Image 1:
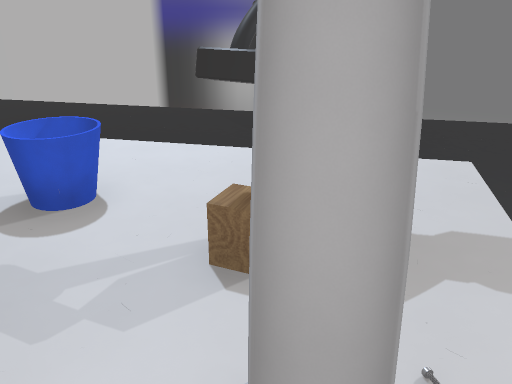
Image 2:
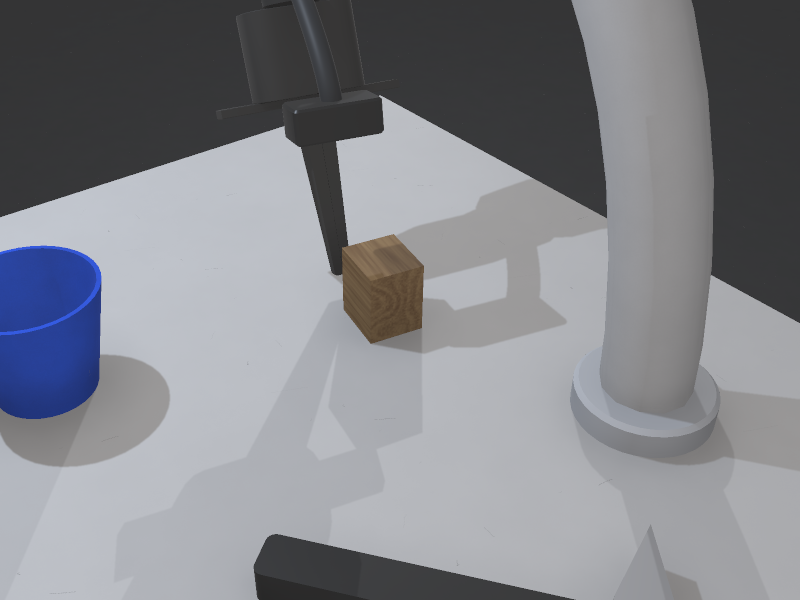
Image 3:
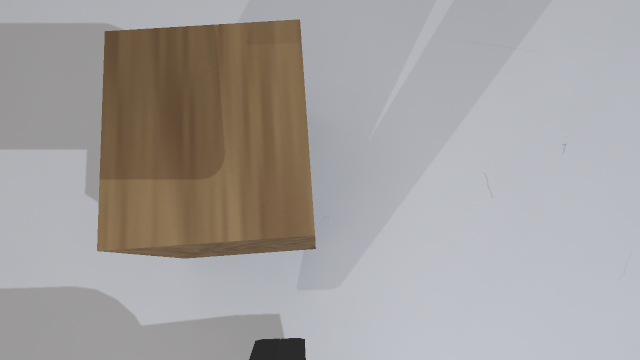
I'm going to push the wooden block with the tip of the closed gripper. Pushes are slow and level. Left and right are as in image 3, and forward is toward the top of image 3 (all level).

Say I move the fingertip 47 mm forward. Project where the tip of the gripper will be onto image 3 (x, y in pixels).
(285, 174)

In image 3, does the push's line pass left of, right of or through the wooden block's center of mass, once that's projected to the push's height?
Right of it

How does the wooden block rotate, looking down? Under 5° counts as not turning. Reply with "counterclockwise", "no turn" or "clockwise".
counterclockwise
